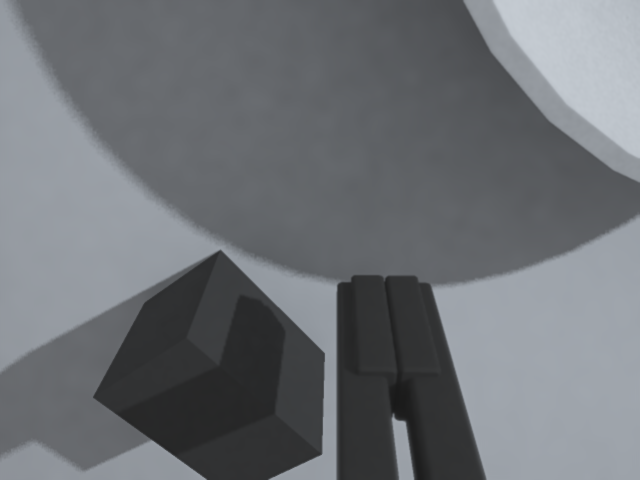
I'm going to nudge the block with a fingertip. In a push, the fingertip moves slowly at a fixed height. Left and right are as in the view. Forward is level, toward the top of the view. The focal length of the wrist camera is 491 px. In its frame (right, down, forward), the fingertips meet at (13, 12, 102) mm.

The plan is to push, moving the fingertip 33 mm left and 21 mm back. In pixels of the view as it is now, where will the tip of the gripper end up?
(233, 368)

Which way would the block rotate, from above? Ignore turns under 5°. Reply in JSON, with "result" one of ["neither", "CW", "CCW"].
{"result": "CCW"}
